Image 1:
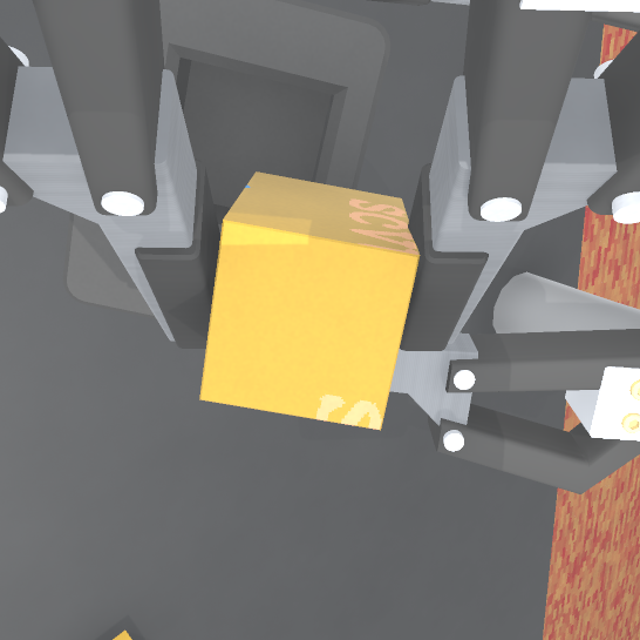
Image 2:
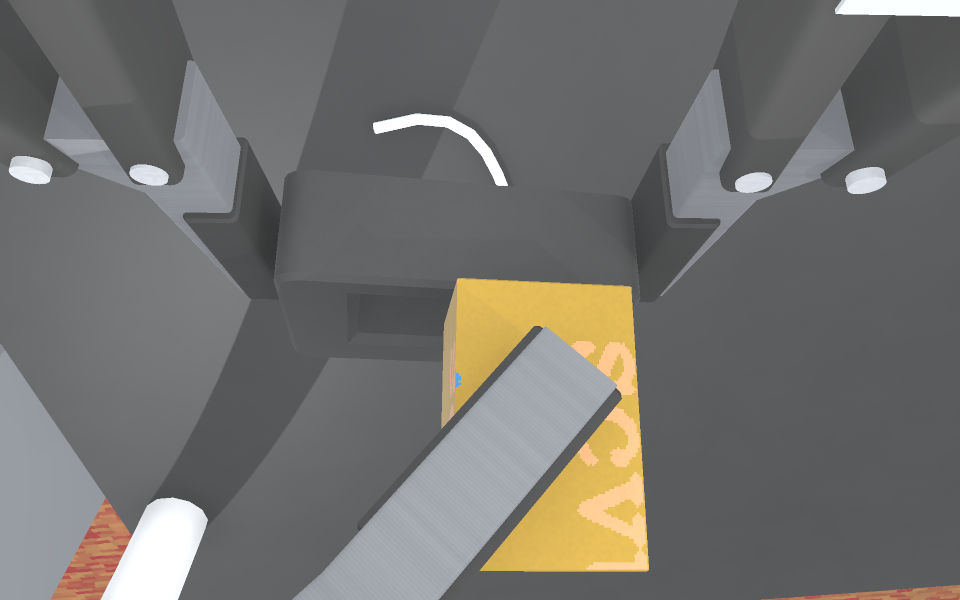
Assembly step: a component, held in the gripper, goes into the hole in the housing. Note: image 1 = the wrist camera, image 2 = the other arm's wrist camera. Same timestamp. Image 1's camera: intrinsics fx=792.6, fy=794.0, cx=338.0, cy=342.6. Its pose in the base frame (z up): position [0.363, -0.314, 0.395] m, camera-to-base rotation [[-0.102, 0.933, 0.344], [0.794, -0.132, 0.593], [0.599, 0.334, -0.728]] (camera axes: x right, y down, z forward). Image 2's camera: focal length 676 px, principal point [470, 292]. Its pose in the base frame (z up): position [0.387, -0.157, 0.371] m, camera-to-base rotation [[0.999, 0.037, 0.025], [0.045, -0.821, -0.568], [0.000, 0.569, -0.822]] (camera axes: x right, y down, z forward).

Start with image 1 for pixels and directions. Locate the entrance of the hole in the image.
[242, 155]
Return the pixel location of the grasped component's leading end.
[316, 255]
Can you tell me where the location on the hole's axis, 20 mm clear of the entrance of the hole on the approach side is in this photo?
[231, 175]
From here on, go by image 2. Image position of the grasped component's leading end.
[528, 306]
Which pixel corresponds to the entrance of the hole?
[431, 325]
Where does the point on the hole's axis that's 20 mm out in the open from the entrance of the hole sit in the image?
[428, 429]
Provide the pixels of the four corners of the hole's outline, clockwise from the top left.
[358, 297], [518, 306], [488, 347], [357, 341]
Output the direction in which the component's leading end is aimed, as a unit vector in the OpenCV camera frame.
[0.01, -0.95, 0.30]
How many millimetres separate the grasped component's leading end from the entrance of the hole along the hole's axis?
1.0 mm
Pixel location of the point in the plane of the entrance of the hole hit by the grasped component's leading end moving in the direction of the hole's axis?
[528, 300]
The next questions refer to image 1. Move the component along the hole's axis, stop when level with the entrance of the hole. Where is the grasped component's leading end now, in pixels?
[316, 254]
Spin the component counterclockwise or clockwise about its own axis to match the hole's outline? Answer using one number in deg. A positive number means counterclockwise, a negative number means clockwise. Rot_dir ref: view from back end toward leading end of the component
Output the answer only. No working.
-3
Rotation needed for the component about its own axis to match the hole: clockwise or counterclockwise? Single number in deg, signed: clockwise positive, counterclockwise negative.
+3
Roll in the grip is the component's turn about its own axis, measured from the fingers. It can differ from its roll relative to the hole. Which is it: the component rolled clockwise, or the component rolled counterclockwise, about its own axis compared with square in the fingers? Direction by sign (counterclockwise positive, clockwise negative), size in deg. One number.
-9
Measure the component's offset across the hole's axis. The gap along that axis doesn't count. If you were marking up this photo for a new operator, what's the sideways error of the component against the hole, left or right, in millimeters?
Right, 13.5 mm
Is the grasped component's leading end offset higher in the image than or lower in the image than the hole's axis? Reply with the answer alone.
lower
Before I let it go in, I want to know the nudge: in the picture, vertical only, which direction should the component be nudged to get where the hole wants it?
Up
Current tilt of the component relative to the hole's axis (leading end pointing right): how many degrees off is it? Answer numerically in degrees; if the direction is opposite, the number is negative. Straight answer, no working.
+2
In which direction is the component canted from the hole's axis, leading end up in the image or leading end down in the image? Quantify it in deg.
1° down
